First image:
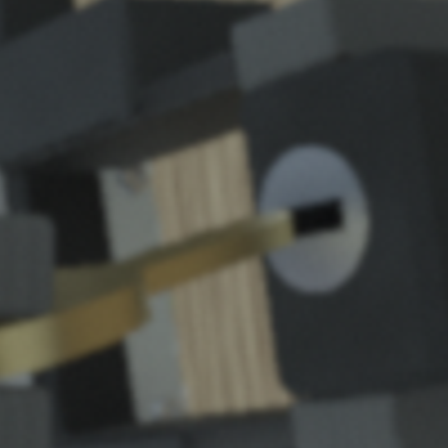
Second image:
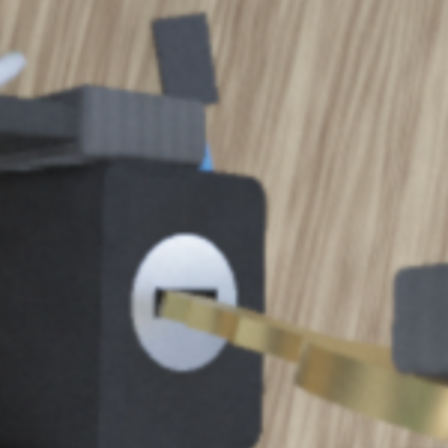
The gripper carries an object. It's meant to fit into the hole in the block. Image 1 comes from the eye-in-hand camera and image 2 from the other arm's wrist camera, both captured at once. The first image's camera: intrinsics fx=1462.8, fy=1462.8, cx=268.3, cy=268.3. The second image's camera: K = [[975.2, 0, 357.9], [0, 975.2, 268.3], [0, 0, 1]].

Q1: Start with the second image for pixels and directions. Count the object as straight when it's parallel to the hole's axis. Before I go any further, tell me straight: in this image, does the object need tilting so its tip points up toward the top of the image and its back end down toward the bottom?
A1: No
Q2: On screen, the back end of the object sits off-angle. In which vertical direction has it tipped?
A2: Down
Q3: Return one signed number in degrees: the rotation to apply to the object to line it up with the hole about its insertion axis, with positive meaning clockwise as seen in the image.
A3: -7
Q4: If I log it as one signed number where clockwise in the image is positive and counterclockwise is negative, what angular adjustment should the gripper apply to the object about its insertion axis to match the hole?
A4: -7°
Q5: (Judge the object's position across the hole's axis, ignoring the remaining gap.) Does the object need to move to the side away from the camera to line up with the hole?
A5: Yes
